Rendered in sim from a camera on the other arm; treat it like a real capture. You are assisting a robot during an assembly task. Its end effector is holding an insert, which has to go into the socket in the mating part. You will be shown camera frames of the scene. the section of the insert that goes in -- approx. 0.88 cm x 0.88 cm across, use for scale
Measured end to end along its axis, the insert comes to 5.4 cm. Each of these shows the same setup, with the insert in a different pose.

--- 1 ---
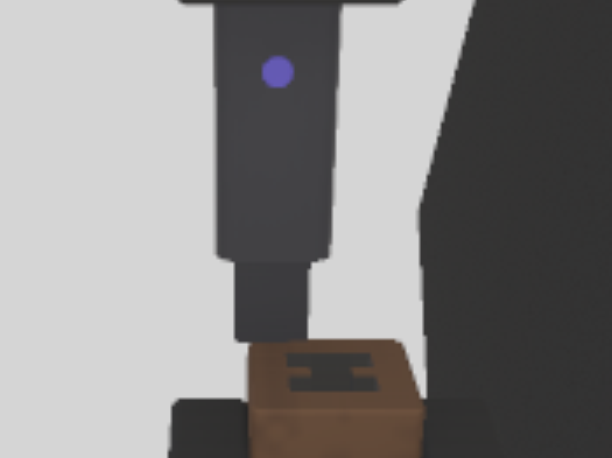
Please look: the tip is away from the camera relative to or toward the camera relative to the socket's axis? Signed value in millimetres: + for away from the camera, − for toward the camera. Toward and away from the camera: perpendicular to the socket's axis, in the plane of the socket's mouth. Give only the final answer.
+11.3
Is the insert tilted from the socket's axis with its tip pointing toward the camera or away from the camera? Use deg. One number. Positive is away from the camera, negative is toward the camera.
+1
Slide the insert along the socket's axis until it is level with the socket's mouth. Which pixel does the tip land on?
[269, 330]
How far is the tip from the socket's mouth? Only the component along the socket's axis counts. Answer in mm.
0.5 mm

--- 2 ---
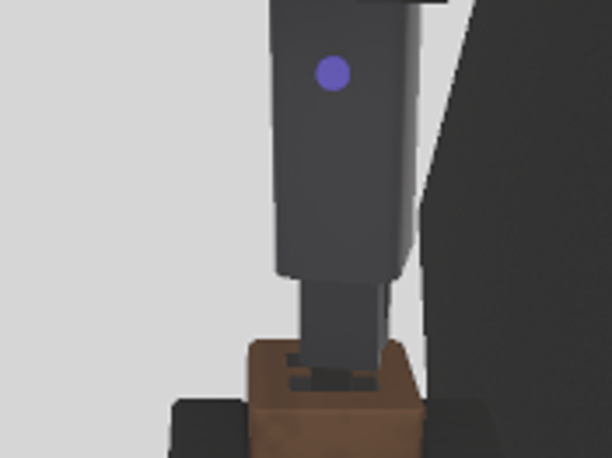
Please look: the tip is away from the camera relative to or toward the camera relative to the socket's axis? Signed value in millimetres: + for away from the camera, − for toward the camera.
+0.2
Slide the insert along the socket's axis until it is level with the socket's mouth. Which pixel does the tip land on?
[344, 372]
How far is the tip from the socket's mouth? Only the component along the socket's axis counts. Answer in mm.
2.4 mm

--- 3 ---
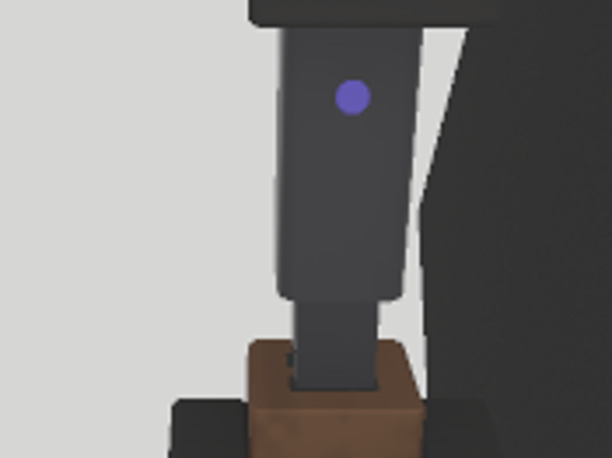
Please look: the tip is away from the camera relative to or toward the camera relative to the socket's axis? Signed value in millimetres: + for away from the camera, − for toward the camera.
0.0
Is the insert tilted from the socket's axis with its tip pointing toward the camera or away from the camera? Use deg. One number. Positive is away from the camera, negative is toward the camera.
0
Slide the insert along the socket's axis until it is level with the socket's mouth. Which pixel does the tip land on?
[331, 372]
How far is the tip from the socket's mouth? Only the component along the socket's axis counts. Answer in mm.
0.2 mm

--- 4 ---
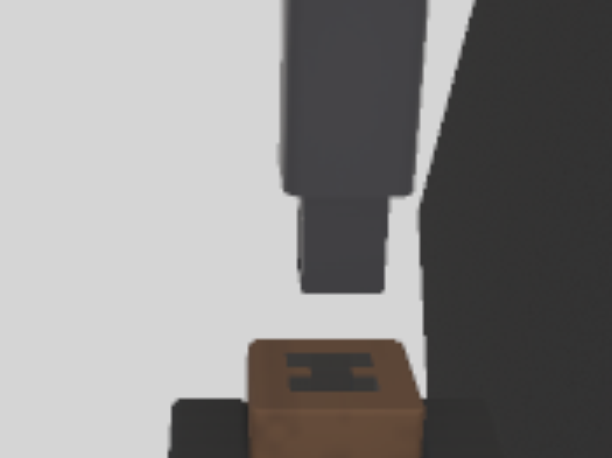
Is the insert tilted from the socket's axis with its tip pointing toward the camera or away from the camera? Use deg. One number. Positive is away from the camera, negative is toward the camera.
0
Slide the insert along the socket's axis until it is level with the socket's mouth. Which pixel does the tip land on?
[334, 372]
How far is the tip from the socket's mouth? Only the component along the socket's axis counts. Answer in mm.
11.3 mm

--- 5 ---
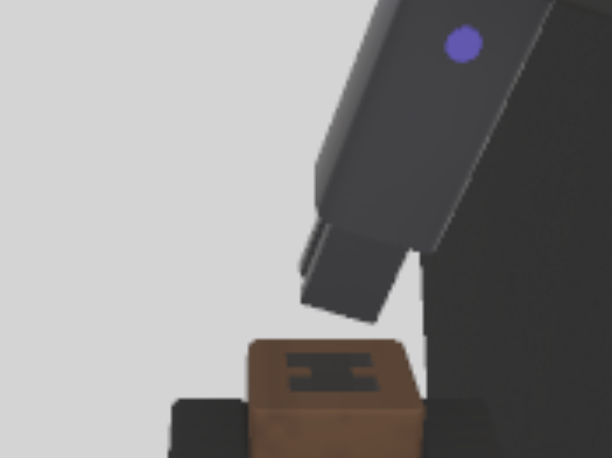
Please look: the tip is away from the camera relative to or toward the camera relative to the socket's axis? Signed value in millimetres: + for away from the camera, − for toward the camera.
+2.4
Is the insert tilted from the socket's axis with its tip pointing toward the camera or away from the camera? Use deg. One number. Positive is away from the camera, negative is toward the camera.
+8
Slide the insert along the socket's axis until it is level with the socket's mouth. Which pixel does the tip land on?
[332, 363]
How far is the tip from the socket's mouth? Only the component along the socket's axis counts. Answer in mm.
8.6 mm

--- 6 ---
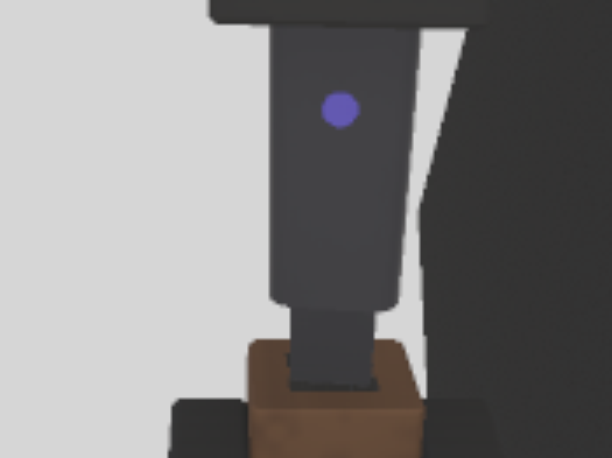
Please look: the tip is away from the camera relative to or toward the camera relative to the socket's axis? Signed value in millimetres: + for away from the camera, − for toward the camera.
-2.2
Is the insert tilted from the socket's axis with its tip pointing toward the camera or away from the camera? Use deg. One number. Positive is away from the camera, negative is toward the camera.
+10
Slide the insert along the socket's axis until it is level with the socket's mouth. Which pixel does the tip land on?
[332, 380]
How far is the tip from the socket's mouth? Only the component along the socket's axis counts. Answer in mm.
2.4 mm

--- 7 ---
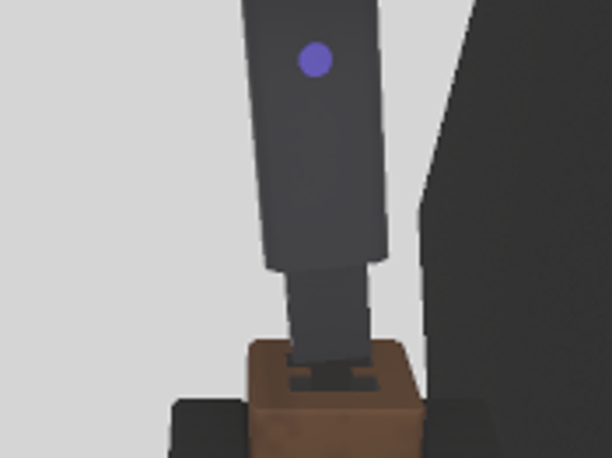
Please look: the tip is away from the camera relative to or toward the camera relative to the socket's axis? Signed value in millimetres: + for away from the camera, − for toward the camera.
+1.4
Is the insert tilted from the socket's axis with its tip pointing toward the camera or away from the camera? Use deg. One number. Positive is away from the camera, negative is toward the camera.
-4
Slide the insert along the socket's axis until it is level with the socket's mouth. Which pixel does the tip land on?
[328, 366]
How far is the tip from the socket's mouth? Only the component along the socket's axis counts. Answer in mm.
2.5 mm

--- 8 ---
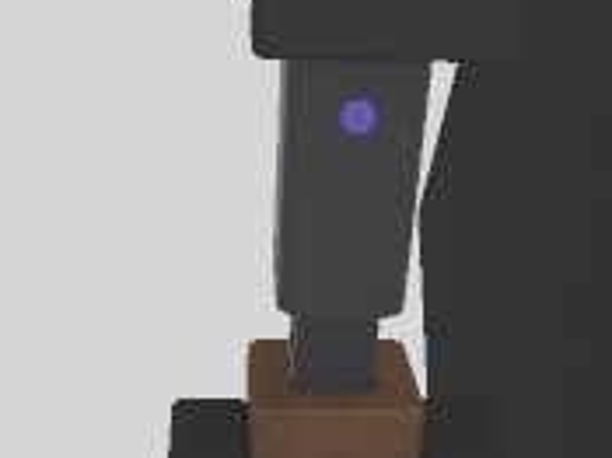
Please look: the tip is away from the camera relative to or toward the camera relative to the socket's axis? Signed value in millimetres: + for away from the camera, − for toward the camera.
-1.6
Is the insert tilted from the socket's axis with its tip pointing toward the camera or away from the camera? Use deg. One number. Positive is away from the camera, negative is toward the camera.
+7
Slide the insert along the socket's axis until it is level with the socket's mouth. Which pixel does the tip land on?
[328, 378]
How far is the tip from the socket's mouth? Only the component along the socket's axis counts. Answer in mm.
0.7 mm
